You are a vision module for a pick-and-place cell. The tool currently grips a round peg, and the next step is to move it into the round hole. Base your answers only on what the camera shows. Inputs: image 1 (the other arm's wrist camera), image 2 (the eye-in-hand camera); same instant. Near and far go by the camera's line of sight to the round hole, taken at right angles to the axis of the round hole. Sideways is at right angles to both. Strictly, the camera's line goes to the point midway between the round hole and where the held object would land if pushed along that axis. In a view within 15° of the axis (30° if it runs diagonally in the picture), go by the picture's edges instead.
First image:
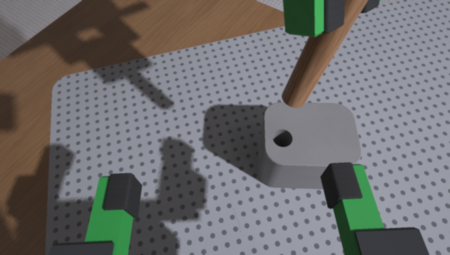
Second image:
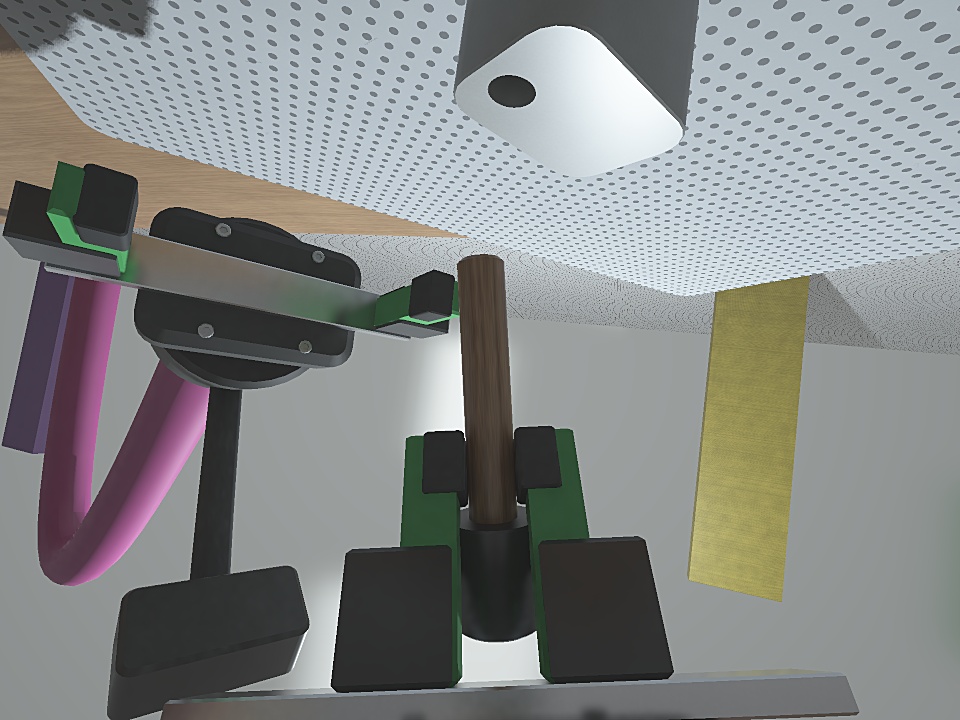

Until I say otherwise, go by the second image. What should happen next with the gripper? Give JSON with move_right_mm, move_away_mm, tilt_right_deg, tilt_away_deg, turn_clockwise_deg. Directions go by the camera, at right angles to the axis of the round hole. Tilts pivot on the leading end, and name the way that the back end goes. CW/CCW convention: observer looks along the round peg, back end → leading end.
{"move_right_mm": 2.1, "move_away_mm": 0.7, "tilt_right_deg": -11, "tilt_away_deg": -1, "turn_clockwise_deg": 0}

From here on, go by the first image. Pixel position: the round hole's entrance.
x=282, y=138

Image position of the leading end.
x=292, y=99

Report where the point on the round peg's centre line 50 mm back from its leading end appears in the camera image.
x=342, y=7

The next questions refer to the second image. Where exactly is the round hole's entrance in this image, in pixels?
x=511, y=92

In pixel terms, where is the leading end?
x=480, y=259

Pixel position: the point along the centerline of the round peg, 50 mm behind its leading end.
x=490, y=456

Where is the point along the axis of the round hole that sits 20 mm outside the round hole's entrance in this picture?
x=501, y=164

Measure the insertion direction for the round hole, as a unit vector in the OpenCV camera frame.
[0.14, -0.99, 0.07]

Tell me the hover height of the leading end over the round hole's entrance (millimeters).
46.1 mm

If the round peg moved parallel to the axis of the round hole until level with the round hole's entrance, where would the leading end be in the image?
x=504, y=89

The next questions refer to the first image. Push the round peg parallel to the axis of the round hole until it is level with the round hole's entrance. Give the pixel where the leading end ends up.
x=279, y=139

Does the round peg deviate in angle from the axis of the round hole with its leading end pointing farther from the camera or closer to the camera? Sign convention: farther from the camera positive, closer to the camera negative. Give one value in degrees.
-9

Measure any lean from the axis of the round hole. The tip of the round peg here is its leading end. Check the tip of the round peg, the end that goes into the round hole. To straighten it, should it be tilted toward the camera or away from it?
Away from it
